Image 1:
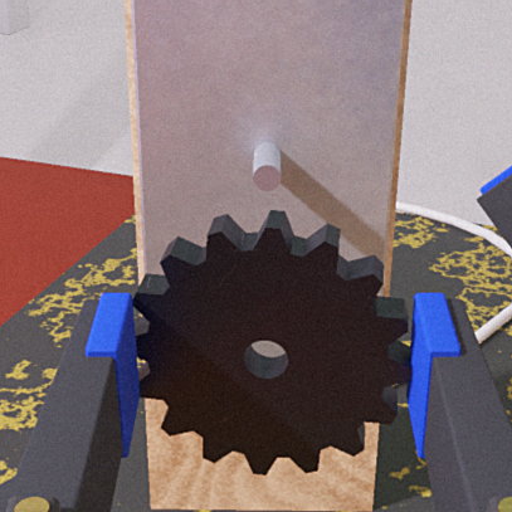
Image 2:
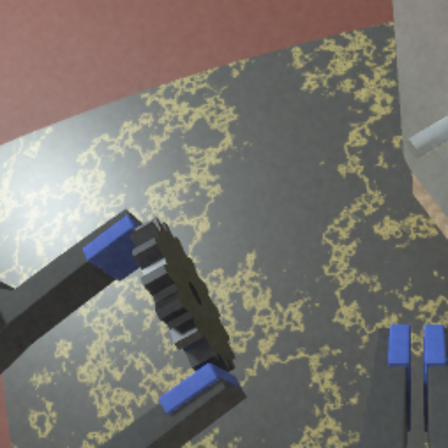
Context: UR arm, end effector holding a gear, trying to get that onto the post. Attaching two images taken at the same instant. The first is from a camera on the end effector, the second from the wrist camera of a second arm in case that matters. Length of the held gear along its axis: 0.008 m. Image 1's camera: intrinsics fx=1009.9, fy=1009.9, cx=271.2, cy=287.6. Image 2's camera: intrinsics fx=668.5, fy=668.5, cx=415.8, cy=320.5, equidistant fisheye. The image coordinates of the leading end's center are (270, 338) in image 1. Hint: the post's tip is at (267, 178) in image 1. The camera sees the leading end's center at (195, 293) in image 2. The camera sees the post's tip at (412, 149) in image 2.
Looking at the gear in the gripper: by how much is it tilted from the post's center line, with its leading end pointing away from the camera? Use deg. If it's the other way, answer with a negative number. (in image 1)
0
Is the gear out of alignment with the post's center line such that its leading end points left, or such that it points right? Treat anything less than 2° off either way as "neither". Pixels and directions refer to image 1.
Right
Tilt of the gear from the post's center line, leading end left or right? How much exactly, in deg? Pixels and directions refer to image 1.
7° right
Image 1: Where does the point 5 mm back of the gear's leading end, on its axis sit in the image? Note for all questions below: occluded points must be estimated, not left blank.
(267, 352)
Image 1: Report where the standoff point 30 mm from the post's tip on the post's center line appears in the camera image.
(266, 224)
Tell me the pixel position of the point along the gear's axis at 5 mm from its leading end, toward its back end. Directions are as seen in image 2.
(181, 300)
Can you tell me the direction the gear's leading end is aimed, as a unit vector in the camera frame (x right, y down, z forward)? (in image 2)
[0.88, -0.46, 0.10]
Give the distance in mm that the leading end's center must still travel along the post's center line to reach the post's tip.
84.4 mm
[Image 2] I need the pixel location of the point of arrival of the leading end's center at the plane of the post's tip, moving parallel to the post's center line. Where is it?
(414, 151)
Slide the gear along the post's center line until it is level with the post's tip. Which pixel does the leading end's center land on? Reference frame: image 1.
(270, 177)
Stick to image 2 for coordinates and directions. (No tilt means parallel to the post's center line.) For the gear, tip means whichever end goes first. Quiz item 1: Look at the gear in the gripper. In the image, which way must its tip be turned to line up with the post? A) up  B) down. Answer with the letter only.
A
